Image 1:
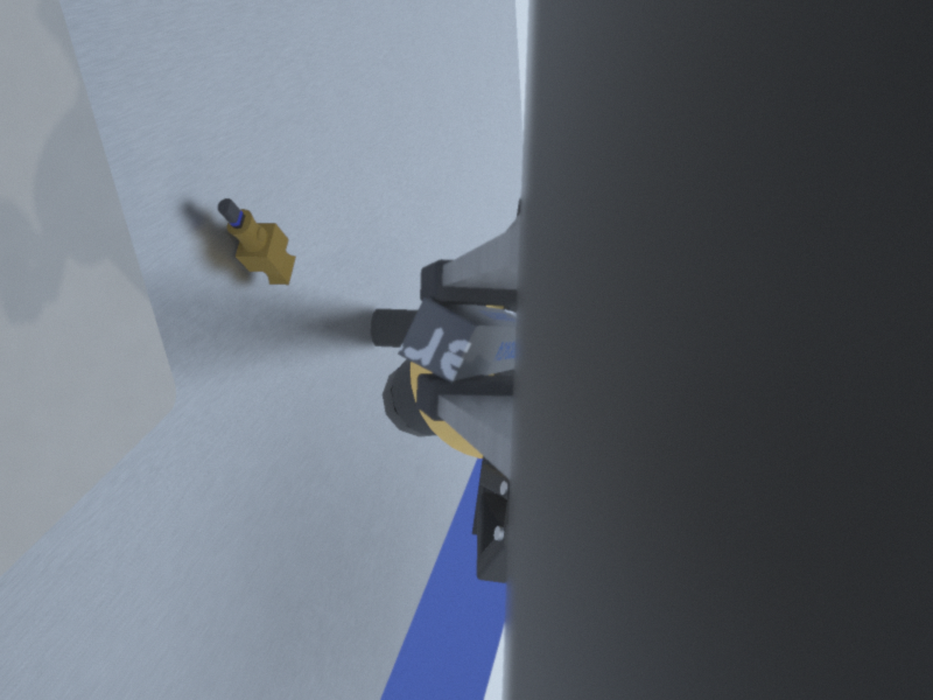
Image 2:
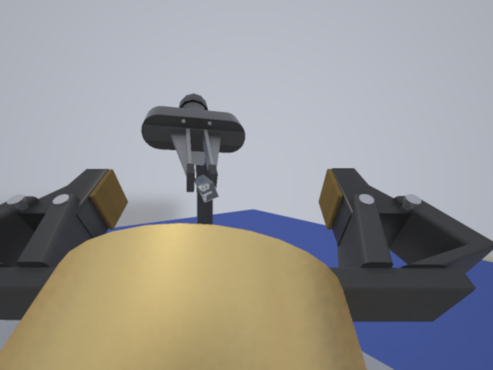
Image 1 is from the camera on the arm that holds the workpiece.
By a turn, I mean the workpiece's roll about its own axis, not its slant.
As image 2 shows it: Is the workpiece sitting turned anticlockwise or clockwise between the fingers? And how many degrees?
Anticlockwise, 24°
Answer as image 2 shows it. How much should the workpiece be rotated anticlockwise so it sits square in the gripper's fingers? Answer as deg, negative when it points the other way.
-24
